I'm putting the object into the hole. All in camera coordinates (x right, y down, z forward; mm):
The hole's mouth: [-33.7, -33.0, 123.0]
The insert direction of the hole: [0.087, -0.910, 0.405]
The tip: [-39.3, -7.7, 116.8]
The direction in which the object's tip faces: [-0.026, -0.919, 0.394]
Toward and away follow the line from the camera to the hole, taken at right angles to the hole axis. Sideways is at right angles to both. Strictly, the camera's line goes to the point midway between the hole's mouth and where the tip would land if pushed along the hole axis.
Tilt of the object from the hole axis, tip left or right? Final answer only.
left
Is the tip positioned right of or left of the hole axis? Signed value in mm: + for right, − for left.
-1
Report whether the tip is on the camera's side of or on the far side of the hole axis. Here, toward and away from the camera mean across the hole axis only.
far side
